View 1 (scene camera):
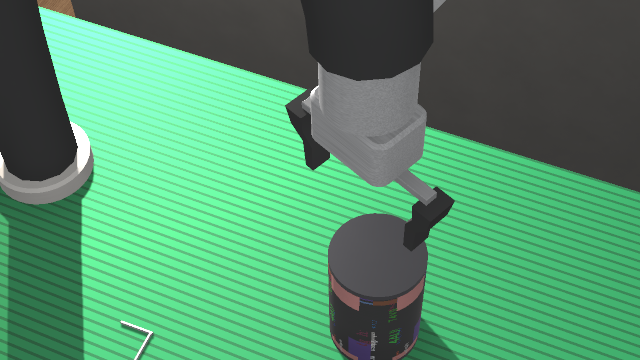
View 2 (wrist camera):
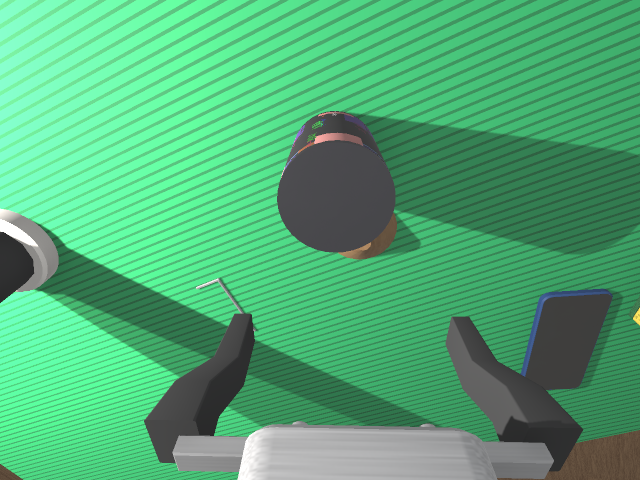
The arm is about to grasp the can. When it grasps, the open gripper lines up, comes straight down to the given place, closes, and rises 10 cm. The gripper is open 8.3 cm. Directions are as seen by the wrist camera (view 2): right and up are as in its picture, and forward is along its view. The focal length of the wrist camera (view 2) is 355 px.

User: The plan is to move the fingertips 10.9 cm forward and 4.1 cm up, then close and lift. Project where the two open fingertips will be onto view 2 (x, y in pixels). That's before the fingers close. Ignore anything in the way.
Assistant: (280, 236) and (394, 236)

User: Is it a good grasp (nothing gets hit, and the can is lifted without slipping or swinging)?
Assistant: No

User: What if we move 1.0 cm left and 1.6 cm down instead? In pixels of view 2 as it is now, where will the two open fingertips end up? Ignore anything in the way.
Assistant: (229, 364) and (423, 367)

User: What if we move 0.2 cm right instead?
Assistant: (257, 328) and (452, 330)

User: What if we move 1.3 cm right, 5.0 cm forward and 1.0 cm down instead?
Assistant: (292, 324) and (439, 326)

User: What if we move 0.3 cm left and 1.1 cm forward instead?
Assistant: (251, 322) and (432, 324)
